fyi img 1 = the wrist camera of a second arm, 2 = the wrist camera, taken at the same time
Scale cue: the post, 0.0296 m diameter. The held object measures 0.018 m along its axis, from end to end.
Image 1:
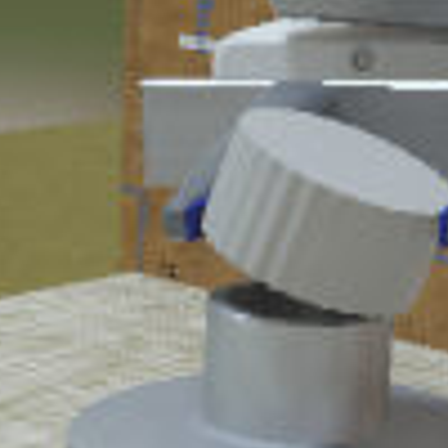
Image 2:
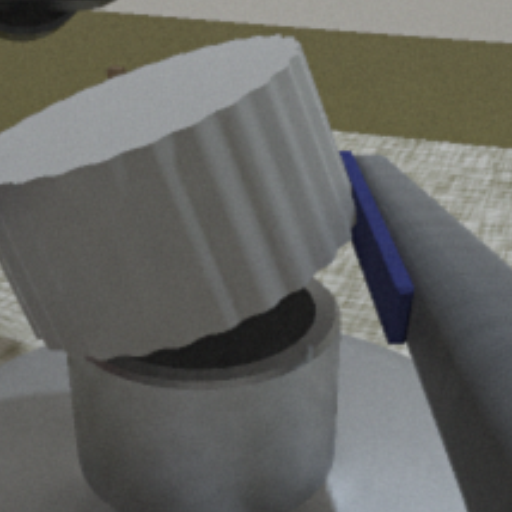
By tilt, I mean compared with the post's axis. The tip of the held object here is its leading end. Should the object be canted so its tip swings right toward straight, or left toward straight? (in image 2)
Left
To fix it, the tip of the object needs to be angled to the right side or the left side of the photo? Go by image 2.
It needs to be angled to the left side.
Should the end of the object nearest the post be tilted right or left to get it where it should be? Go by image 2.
left
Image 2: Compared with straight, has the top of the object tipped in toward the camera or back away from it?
It has tipped 3 degrees back away from the camera.
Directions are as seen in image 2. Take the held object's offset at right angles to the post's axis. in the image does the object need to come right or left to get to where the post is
right
